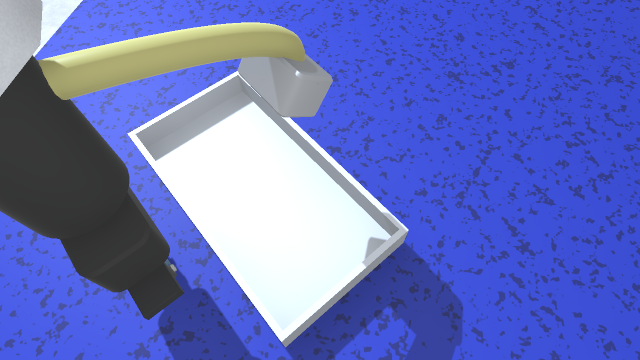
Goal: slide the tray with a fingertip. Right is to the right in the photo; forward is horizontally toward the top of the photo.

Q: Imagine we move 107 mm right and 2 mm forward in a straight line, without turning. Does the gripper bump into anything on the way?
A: Yes
